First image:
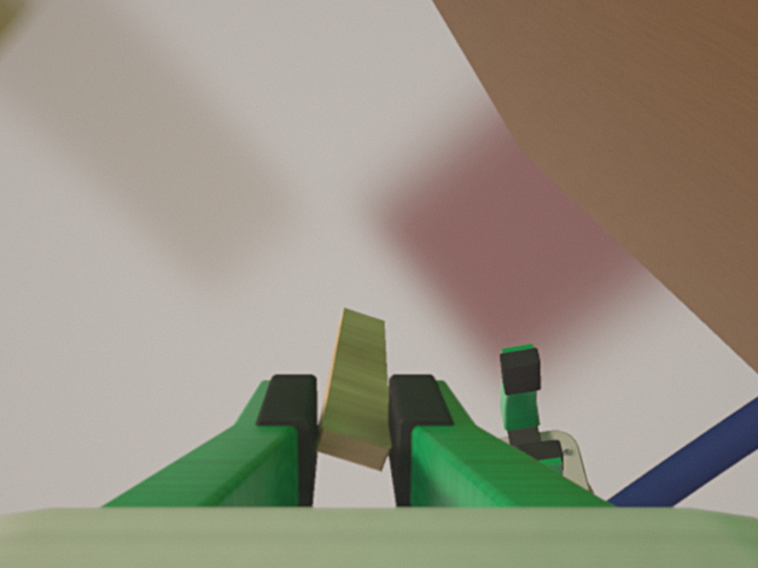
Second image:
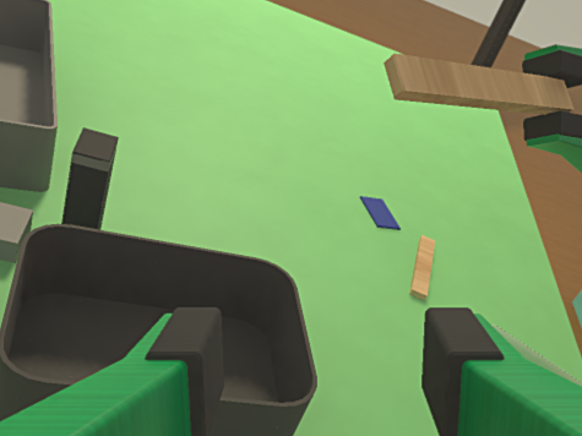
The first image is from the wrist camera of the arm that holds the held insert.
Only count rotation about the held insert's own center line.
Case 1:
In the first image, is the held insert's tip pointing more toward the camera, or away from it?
away
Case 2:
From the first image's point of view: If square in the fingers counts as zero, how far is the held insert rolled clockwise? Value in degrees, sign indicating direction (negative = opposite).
18
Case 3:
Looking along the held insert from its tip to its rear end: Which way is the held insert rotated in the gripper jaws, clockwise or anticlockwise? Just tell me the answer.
anticlockwise
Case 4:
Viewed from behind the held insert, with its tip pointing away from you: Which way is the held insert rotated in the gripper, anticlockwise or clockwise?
clockwise
